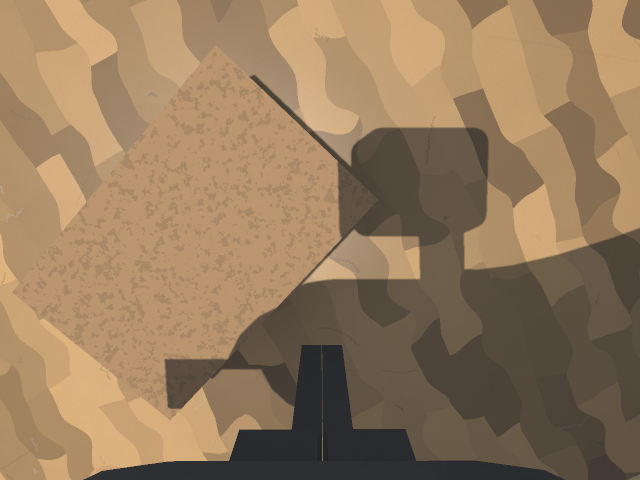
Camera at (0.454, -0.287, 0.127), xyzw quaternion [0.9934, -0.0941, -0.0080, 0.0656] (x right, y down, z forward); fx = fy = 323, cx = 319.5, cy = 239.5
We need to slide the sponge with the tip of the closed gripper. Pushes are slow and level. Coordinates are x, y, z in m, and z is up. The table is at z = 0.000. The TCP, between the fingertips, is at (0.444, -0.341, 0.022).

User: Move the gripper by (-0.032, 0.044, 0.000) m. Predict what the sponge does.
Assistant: It slides along with almost no turn.
